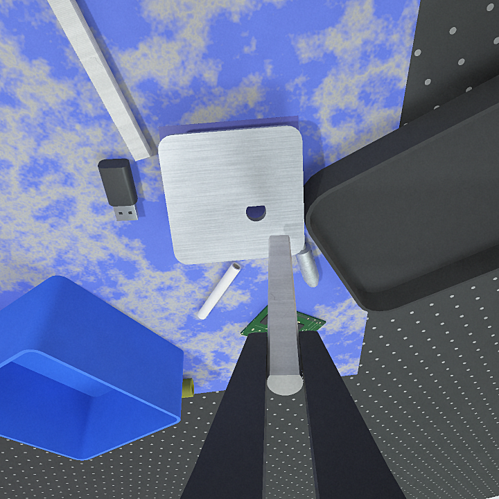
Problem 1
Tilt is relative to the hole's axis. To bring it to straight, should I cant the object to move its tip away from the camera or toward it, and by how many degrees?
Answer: Tip away from the camera, 4°
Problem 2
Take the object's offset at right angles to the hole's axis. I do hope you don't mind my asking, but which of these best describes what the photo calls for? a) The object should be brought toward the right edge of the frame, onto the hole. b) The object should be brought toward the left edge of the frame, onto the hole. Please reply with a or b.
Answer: b
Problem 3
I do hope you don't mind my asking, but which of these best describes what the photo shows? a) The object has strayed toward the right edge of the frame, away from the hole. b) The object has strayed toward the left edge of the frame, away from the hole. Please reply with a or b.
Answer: a
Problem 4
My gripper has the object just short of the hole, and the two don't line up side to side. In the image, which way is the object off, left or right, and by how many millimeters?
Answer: Right, 6.6 mm
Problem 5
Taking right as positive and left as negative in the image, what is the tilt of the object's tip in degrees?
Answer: 7°
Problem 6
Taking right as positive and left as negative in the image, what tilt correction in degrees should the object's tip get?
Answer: -7°
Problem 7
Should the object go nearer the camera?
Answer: Yes
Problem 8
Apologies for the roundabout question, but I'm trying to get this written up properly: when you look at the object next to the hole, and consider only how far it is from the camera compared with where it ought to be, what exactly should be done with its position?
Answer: Move it closer to the camera
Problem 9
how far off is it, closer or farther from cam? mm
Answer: farther, 10.7 mm
